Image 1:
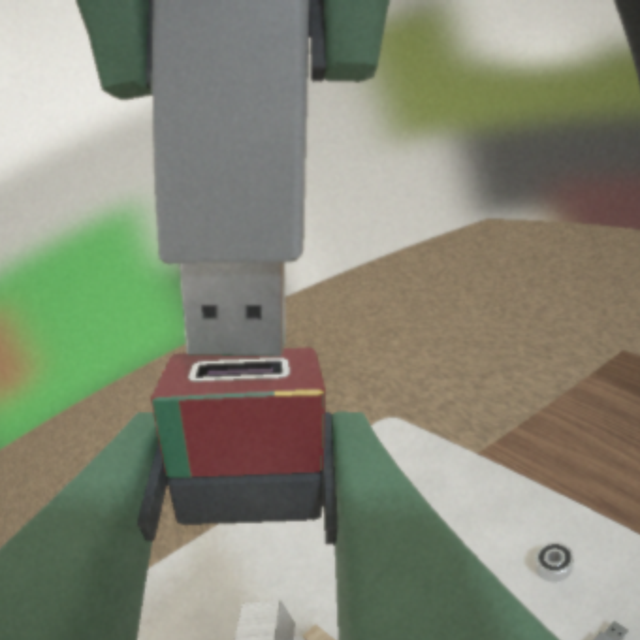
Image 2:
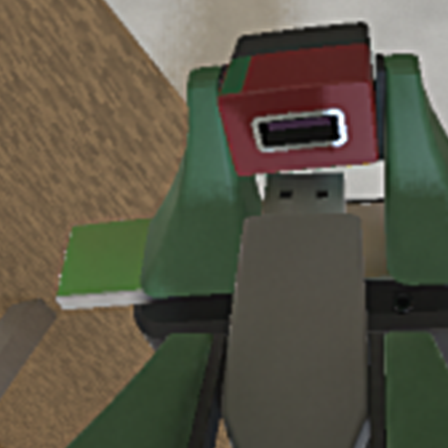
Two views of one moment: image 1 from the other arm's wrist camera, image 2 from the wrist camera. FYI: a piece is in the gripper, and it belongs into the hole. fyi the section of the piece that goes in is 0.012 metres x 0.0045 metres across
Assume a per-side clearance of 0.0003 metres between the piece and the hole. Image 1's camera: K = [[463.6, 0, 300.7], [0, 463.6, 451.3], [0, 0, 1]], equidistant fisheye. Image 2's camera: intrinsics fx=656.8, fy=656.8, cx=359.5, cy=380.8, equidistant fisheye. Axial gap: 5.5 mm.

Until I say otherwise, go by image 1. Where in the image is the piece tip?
(236, 349)
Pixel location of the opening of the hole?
(239, 369)
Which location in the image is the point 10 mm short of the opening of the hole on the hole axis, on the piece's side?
(234, 302)
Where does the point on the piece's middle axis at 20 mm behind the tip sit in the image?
(232, 190)
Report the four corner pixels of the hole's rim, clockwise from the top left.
(198, 364), (282, 360), (283, 374), (194, 378)
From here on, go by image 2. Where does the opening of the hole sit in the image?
(299, 131)
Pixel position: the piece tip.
(305, 183)
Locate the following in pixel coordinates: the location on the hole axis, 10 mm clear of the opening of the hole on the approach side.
(295, 168)
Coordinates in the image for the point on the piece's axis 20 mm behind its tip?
(301, 273)
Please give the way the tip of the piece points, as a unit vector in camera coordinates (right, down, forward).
[-0.03, -0.81, 0.58]
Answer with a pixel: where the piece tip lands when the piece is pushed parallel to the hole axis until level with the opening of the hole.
(307, 162)
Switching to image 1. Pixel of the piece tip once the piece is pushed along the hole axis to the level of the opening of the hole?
(239, 388)
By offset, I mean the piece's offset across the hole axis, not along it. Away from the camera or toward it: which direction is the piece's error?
Toward the camera.
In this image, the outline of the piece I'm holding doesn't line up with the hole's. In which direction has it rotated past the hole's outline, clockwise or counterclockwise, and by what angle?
Clockwise, 6.4°.
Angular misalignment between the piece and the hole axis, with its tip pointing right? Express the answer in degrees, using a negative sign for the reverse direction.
-1.4
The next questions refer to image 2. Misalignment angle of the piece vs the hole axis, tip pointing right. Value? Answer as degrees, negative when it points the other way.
-1.4
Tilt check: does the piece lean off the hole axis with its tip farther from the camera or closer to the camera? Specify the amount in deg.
0.3° farther
